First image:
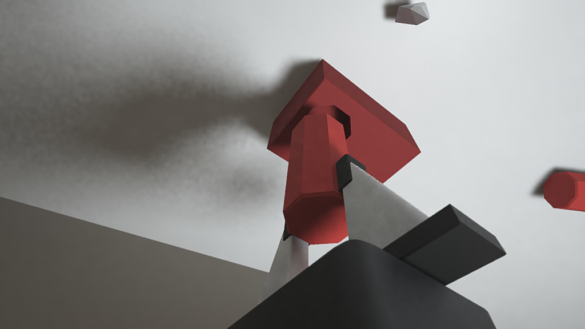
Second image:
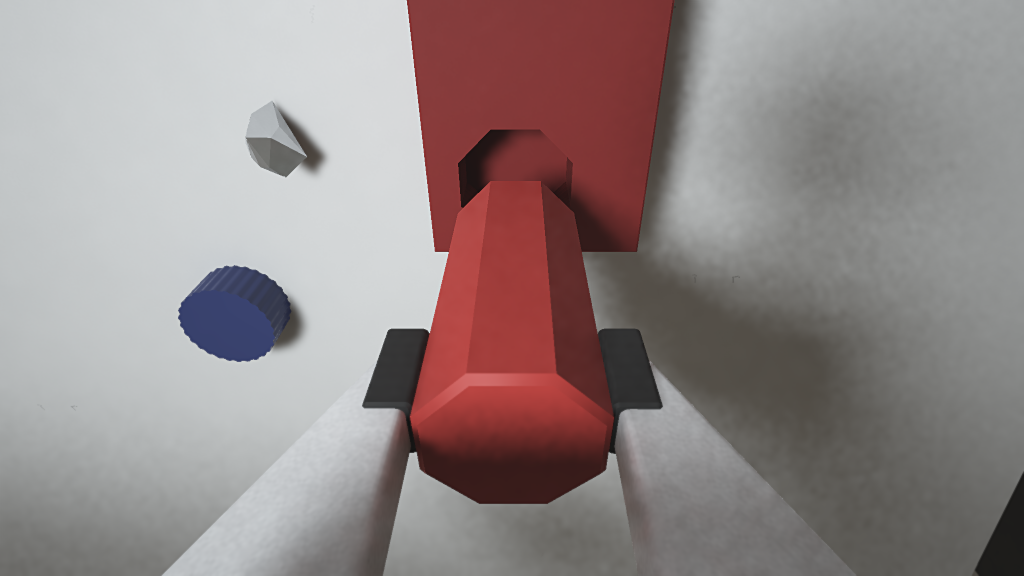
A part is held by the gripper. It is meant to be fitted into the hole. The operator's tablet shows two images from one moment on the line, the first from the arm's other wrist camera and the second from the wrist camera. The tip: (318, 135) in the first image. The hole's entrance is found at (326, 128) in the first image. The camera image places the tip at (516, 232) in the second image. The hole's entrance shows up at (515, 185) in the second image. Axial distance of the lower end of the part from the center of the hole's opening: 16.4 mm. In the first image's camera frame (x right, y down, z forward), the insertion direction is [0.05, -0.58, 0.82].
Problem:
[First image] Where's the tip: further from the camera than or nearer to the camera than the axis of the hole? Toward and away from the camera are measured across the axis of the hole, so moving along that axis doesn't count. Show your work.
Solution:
The first image: tip at (318, 135), hole at (326, 128)
The second image: tip at (516, 232), hole at (515, 185)
Let g be the gap along the axis, d the offset away from the first image's camera, and s the offset to the right in the first image
s ≈ -5.1 mm
In the first image it looks 3.9 mm out along the axis: 0.48 g + 0.88 d + 0.02 s = 3.9
In the second image it looks 12.6 mm out along the axis: 0.39 g - 0.64 d - 0.66 s = 12.6
Solving: g = 16.4 mm, d = -4.4 mm
So: nearer
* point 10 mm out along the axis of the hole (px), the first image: (326, 136)
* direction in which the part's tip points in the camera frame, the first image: [0.05, -0.58, 0.82]
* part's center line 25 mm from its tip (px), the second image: (515, 283)
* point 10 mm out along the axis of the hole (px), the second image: (515, 199)
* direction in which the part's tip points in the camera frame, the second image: [0.01, -0.56, 0.83]
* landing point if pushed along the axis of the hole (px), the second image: (516, 206)
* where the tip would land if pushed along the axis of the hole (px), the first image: (318, 123)

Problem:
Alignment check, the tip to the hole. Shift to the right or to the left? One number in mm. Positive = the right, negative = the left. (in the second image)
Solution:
-0.4
